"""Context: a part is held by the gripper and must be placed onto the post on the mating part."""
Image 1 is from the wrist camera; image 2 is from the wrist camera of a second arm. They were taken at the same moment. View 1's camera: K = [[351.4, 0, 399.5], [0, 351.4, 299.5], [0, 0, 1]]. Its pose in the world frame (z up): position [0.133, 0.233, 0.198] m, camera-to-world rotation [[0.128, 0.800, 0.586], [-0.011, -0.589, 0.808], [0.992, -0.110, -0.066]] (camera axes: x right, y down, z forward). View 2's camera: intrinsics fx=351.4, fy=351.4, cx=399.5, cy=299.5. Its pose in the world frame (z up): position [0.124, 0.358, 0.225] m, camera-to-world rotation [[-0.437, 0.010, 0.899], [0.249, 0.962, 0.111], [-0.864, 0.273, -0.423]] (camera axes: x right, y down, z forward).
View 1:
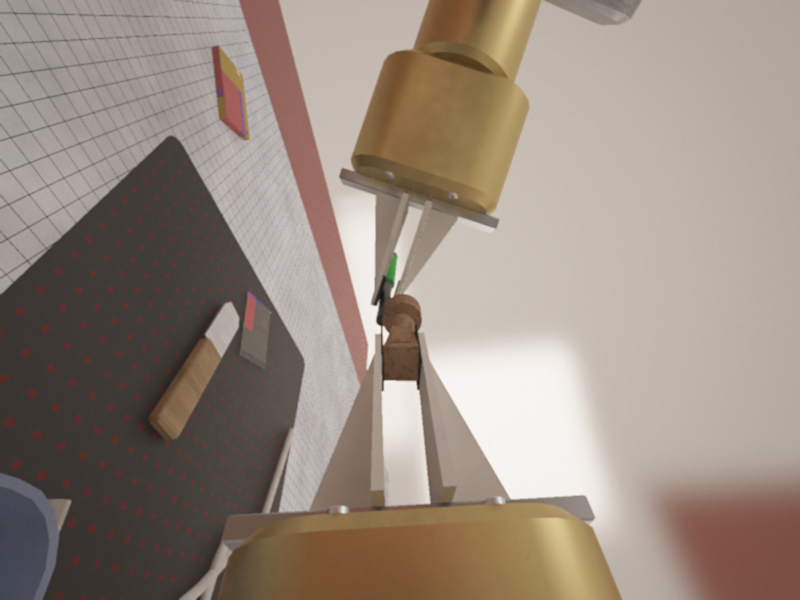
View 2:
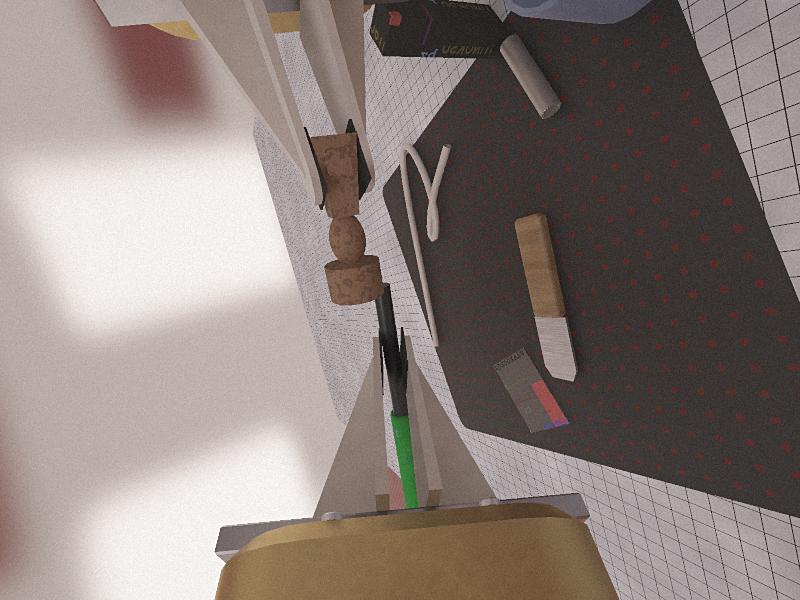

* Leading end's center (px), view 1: (402, 310)
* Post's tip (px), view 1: (381, 320)
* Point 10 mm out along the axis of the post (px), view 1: (380, 329)
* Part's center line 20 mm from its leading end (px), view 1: (401, 329)
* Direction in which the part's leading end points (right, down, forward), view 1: [0.02, -0.36, 0.93]
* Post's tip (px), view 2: (381, 285)
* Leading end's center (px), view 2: (357, 295)
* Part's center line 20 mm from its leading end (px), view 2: (347, 236)
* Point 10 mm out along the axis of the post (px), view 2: (376, 258)
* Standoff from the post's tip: 0.2 mm
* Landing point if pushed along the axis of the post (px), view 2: (358, 296)
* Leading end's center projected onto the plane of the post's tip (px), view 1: (402, 310)
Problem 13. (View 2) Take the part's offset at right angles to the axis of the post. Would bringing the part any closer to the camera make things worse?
Yes
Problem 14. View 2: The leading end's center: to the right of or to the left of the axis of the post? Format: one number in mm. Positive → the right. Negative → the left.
-8.4
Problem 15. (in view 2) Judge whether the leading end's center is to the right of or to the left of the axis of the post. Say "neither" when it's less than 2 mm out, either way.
Left
